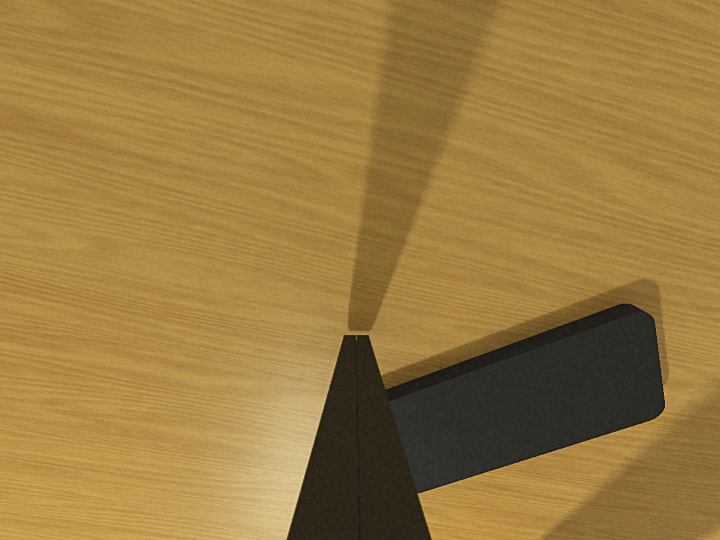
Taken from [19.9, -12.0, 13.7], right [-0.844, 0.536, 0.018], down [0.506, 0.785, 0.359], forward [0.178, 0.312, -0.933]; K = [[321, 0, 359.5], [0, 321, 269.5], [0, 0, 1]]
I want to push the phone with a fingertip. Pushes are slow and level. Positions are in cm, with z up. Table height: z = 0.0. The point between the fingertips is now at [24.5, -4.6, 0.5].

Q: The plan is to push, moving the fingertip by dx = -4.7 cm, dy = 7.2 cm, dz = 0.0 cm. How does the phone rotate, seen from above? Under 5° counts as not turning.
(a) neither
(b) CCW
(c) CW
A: a
